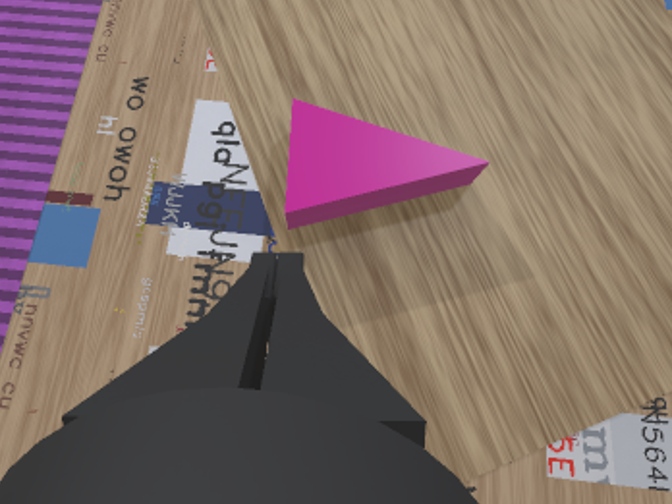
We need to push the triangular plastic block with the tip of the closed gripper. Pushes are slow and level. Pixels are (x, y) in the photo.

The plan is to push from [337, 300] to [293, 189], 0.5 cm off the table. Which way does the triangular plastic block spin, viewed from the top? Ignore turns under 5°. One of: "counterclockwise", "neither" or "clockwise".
clockwise

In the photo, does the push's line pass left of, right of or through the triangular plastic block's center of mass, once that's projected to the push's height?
Left of it
